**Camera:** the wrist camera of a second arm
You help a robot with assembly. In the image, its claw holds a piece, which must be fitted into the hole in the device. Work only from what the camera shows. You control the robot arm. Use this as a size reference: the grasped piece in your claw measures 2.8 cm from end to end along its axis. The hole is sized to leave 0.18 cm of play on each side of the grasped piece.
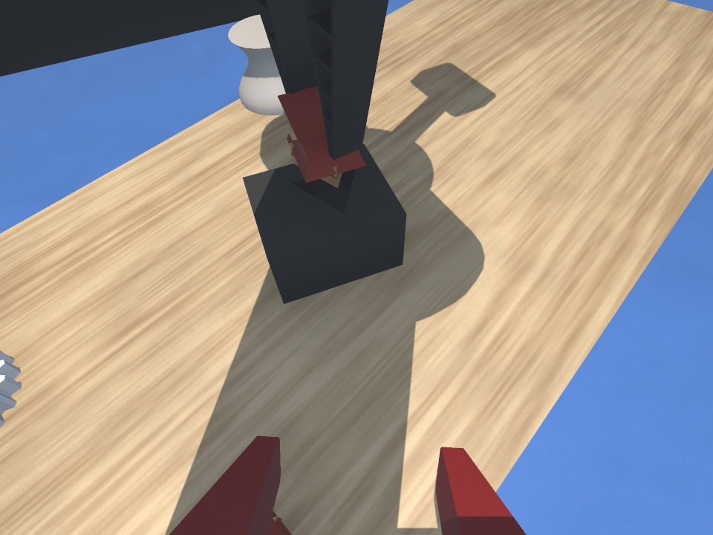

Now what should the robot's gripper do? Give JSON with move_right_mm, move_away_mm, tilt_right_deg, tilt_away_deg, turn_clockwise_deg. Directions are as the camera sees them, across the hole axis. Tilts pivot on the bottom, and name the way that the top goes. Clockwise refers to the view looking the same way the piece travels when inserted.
{"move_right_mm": 0.3, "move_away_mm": 0.4, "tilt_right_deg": 0, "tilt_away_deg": 0, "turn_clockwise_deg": 0}

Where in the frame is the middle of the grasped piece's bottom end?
x=327, y=166

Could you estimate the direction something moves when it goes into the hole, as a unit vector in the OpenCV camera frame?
[0.05, 0.58, 0.81]

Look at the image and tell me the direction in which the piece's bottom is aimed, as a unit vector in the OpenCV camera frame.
[0.05, 0.58, 0.81]

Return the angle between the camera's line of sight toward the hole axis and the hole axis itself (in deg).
47.2

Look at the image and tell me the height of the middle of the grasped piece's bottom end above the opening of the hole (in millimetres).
11

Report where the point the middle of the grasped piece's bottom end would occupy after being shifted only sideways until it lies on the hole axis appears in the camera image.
x=327, y=166

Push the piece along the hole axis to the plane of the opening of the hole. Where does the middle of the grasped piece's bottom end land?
x=329, y=186

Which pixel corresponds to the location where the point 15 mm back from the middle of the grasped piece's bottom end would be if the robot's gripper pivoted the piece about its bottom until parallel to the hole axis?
x=323, y=137
